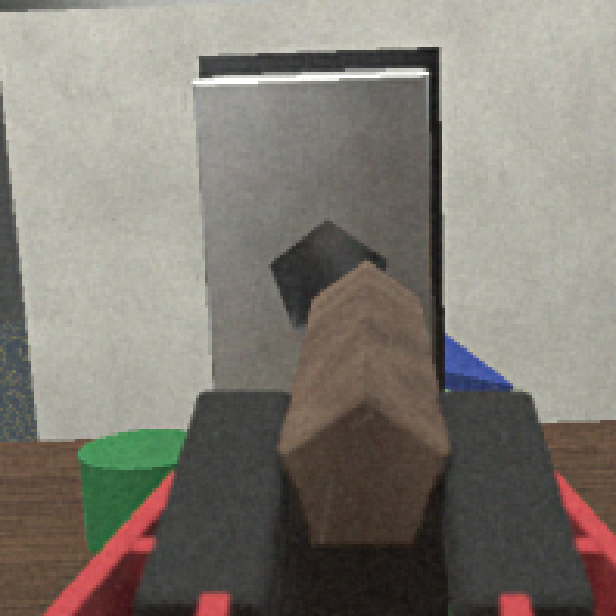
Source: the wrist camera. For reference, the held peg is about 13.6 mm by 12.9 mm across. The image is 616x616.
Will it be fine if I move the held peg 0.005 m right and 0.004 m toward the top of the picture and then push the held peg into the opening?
Not yet. That move goes the wrong way. Move the held peg 0.005 m left and 0.004 m toward the top of the picture. Then slide it straight in.

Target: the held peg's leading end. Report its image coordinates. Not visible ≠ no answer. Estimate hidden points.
(366, 314)

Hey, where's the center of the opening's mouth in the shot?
(329, 281)

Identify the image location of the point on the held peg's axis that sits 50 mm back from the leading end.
(364, 431)

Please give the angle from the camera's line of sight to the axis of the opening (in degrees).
11 deg

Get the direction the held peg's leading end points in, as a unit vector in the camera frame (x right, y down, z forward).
[0.02, -0.26, 0.96]

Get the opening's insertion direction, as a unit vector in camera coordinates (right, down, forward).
[0.02, -0.26, 0.96]

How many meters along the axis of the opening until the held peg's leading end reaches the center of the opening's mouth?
Can't tell exactly when looking along the axis: about 0.000 to 0.012 m. A look from the side would settle it.

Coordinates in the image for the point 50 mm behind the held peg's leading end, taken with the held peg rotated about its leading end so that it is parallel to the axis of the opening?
(364, 431)

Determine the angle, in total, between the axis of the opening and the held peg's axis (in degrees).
0 deg
